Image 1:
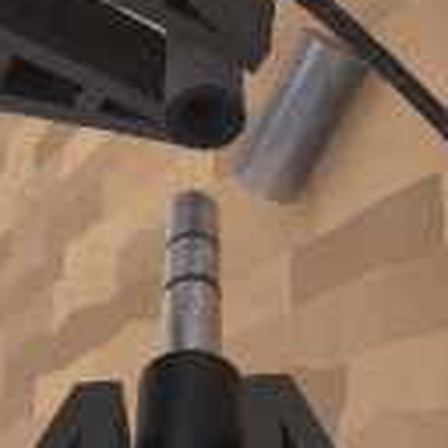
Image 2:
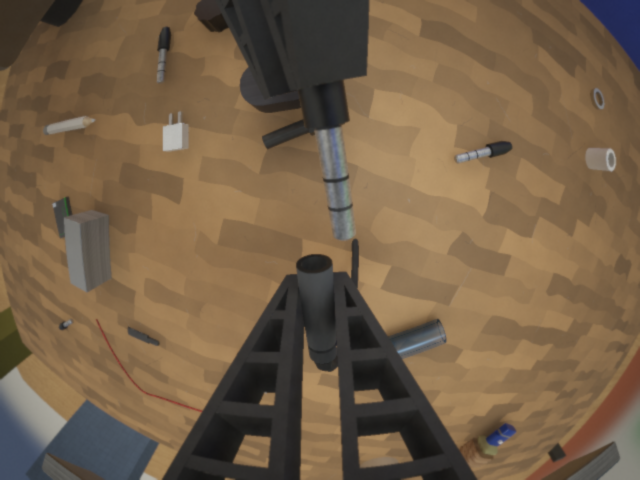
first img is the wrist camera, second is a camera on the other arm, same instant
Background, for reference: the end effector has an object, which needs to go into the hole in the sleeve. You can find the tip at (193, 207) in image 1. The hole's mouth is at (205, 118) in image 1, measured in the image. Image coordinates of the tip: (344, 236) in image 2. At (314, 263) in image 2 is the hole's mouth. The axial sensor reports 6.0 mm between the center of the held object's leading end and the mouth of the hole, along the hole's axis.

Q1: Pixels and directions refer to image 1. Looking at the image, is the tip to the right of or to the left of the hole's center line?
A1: left
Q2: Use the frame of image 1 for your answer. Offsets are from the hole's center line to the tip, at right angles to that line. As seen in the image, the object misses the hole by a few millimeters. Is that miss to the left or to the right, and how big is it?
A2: To the left, 2 mm
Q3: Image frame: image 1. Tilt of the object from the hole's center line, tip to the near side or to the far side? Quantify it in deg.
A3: far side, 7°
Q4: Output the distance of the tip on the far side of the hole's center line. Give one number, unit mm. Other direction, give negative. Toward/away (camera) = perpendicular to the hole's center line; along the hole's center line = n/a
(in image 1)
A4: 9
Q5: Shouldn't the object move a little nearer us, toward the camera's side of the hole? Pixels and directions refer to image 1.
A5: Yes
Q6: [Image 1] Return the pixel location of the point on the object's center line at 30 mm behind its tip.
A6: (190, 386)
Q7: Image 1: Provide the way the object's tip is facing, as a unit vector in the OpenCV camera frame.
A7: [0.01, -0.65, 0.76]
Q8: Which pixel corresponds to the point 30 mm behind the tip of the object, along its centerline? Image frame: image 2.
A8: (327, 123)
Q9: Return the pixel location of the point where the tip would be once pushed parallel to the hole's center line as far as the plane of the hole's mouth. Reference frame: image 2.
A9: (345, 255)
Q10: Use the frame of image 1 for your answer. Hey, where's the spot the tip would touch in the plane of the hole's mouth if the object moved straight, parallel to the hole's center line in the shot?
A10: (193, 175)
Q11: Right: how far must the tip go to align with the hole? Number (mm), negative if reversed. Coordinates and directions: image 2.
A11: -9
